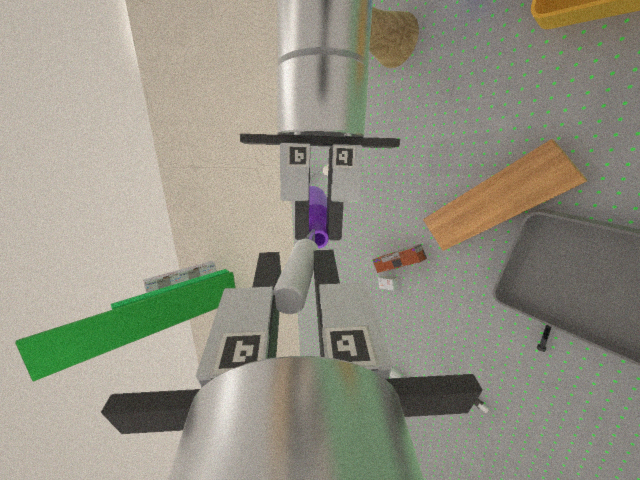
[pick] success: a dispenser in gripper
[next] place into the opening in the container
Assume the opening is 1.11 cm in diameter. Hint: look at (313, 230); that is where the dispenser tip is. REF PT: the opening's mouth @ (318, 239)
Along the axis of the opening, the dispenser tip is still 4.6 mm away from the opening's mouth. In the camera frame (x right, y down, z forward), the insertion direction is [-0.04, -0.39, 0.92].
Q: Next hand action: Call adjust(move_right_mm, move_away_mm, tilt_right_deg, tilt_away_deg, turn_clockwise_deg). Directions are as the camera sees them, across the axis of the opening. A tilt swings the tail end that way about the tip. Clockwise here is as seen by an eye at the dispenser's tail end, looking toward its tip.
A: adjust(2.7, 10.4, 10, 2, 0)
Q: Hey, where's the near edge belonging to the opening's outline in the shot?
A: (317, 233)
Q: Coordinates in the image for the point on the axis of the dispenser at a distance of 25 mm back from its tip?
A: (308, 243)
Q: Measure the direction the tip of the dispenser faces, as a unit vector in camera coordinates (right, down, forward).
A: [0.13, -0.39, 0.91]
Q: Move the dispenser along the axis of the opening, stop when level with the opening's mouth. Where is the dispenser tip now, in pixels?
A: (313, 227)
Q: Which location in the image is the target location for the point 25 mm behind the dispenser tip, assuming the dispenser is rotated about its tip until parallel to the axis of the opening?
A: (315, 243)
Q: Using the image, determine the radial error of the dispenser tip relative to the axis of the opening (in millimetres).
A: 10.7
